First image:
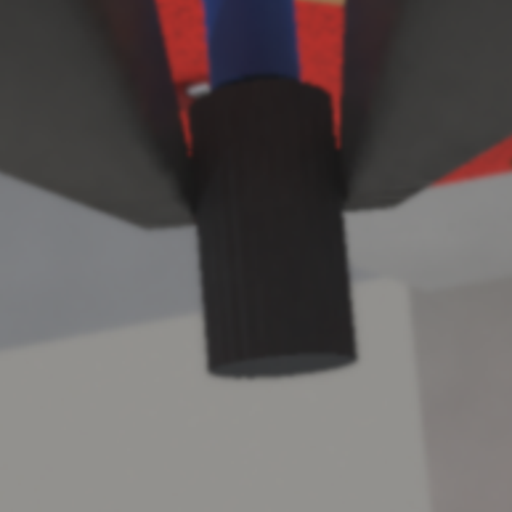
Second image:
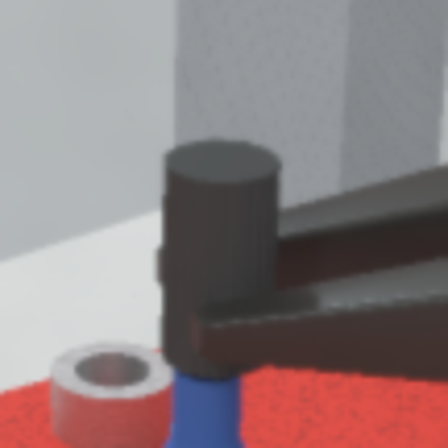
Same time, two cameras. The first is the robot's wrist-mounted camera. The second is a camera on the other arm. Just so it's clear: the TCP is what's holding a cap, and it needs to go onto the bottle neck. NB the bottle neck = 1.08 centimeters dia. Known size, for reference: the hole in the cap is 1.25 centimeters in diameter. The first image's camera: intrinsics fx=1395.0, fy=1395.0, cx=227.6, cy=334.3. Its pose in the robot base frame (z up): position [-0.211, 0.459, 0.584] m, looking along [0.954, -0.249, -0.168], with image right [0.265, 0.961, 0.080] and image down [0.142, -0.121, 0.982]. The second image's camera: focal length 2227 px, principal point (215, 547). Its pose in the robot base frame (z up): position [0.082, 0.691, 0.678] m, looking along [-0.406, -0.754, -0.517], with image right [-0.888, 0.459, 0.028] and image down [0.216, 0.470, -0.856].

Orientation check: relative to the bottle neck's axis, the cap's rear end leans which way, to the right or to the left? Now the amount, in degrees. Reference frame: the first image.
0 degrees
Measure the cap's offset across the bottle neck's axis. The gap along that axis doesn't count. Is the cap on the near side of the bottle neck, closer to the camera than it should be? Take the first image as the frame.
Yes
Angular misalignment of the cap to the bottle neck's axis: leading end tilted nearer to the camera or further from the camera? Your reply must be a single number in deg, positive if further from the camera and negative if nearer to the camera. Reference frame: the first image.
0
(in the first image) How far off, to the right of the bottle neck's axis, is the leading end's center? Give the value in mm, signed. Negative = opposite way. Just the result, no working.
0.3
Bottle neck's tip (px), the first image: (256, 91)
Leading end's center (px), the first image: (259, 105)
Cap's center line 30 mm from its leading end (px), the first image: (282, 361)
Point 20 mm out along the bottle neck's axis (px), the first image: (270, 258)
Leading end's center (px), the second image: (216, 353)
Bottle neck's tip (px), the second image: (208, 366)
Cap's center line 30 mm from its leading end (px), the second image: (222, 164)
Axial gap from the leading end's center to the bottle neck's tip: 2.1 mm
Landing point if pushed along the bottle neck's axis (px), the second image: (215, 366)
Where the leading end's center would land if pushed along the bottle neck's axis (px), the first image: (258, 87)
